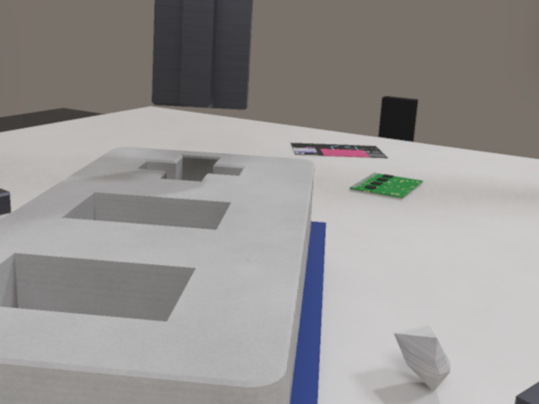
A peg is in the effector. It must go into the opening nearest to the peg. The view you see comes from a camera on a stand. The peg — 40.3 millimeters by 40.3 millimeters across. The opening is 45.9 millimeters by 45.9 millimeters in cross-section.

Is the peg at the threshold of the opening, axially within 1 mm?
no
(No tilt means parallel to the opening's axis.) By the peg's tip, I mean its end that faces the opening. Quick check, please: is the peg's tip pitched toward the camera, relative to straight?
Yes
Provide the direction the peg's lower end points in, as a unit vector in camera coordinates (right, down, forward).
[-0.05, 0.99, 0.13]
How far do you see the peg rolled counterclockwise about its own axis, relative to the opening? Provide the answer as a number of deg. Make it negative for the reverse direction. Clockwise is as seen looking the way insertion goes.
4
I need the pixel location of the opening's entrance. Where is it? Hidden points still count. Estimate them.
[190, 167]
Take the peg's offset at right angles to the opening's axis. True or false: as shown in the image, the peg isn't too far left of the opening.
True
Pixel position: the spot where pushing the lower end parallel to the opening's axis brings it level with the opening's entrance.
[199, 171]
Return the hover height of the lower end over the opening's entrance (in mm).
28 mm
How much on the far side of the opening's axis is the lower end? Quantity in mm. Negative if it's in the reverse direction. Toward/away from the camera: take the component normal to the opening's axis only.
-7
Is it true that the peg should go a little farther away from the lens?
Yes
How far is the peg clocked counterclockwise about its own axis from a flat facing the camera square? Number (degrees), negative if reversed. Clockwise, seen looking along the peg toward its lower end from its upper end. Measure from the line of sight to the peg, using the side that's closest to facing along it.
-7
